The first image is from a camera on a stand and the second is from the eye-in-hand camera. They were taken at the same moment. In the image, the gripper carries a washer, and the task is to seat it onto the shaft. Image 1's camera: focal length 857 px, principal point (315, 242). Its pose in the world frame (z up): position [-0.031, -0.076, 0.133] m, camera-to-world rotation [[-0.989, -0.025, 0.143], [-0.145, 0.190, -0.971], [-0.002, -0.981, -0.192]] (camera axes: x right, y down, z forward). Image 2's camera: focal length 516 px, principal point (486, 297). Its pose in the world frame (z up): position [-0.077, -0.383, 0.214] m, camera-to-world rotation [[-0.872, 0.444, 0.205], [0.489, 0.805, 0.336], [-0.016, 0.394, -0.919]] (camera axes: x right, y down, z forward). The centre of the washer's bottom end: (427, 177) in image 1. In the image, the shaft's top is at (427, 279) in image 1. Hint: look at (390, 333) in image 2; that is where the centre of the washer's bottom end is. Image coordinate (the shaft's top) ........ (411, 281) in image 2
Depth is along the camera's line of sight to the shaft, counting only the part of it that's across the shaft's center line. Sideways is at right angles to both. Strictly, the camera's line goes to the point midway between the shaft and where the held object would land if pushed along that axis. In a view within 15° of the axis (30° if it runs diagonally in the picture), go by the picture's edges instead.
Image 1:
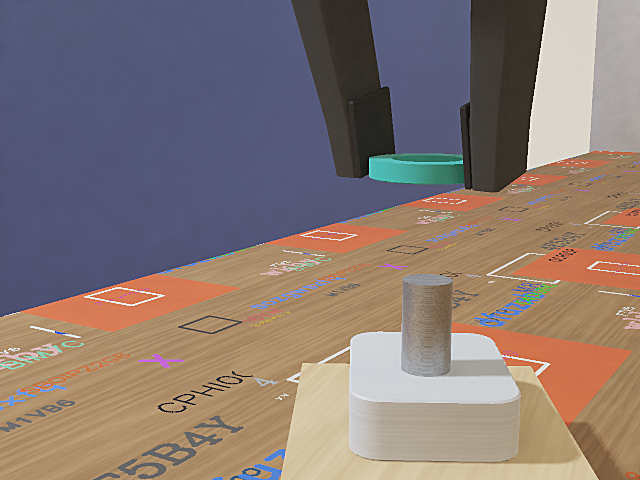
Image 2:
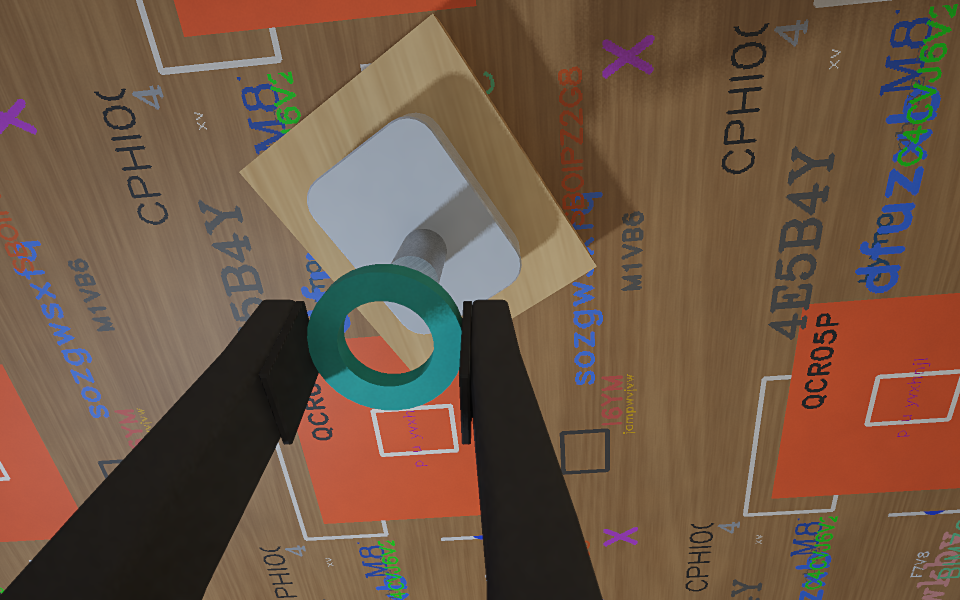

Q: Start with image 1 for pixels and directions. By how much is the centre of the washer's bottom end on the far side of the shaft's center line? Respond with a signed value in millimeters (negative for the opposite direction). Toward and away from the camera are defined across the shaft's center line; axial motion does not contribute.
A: -0.6
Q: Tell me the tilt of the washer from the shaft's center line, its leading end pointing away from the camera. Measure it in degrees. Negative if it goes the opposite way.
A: 0
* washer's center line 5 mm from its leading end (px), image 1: (427, 161)
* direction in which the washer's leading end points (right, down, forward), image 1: [0.00, 0.98, 0.19]
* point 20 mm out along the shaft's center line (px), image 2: (400, 308)
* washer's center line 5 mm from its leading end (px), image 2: (386, 343)
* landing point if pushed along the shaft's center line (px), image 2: (410, 284)
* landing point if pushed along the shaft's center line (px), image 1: (425, 279)
